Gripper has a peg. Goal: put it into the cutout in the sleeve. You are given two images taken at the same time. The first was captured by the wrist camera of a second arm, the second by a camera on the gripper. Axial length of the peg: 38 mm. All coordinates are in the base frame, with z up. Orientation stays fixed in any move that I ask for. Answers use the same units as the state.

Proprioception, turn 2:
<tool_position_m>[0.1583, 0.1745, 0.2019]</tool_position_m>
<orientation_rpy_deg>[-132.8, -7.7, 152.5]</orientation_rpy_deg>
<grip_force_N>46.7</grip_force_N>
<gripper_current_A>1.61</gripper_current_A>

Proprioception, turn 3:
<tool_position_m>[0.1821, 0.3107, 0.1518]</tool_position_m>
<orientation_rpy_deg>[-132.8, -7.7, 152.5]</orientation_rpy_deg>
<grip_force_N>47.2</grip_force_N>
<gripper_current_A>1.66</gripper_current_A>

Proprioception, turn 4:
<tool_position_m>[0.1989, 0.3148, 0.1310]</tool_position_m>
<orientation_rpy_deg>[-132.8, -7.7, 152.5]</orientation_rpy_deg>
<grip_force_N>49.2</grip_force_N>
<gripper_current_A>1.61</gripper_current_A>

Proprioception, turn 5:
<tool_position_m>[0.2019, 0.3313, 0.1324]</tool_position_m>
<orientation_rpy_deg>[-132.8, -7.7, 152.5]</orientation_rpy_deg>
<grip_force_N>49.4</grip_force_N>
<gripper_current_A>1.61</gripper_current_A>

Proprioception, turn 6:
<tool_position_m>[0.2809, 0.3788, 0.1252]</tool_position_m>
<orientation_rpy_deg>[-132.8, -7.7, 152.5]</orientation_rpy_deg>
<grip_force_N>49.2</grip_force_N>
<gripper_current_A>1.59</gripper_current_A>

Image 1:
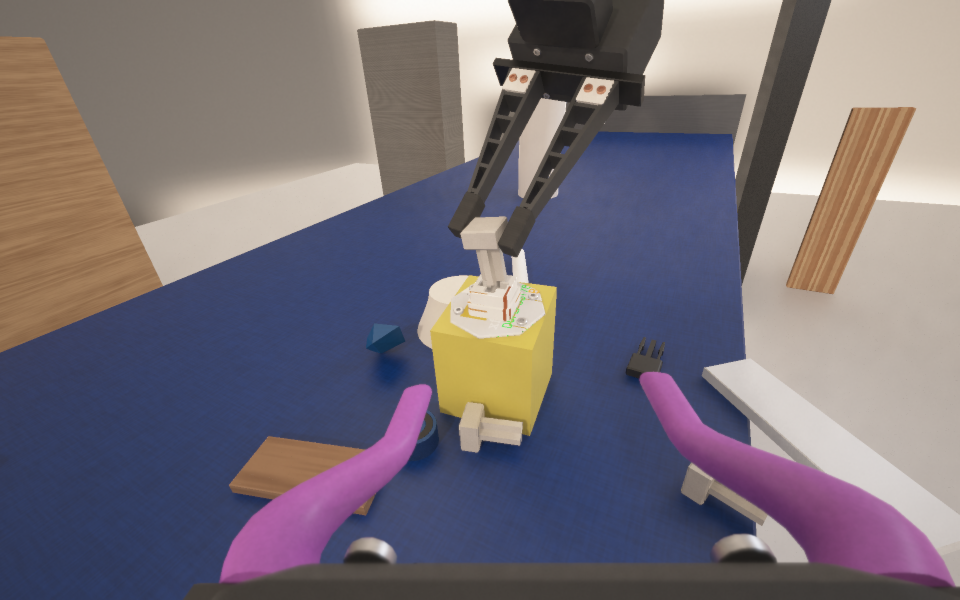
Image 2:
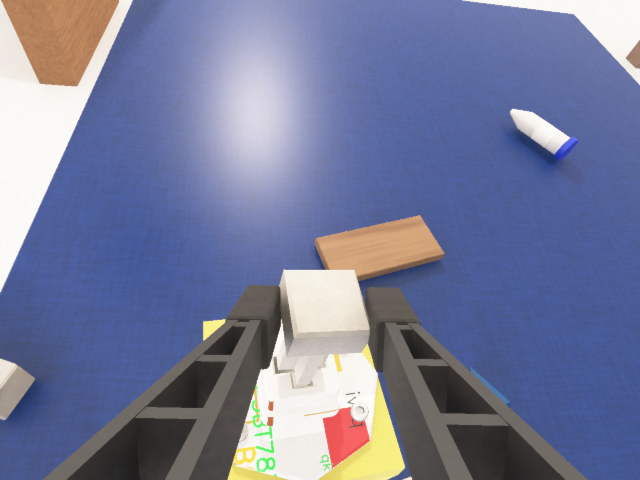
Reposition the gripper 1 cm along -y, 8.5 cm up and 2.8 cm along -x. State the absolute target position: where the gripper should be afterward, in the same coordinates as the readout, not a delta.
[0.2529, 0.3688, 0.2102]
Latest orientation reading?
[-132.8, -7.7, 152.5]
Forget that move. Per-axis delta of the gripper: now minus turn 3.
[0.0988, 0.0681, -0.0266]
